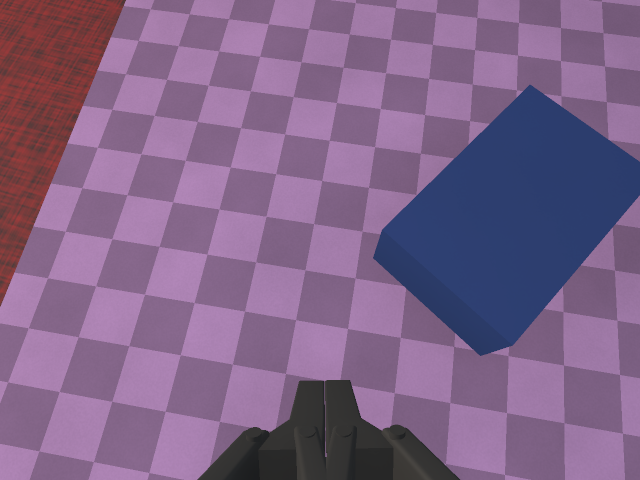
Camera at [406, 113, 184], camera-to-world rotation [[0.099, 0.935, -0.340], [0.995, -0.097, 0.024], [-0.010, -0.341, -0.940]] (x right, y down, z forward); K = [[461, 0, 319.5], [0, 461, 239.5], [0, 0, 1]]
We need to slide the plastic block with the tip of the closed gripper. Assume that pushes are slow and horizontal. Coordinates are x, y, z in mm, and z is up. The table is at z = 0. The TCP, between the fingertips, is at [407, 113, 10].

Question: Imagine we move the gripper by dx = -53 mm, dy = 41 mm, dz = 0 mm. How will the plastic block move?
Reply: It slides, and turns clockwise by about 10° (seen from above).

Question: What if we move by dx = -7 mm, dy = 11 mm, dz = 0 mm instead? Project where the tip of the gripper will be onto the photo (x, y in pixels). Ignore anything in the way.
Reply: [354, 384]
